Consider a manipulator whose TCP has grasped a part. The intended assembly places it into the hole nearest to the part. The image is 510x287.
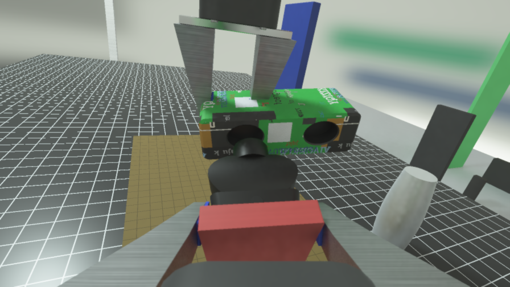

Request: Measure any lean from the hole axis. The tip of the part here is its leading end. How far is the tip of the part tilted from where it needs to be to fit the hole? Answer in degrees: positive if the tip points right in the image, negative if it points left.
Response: +3°
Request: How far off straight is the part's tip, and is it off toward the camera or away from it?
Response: 9°, toward the camera
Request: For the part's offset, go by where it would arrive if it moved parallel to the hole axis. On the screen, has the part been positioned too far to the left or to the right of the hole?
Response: It has been positioned too far to the right.
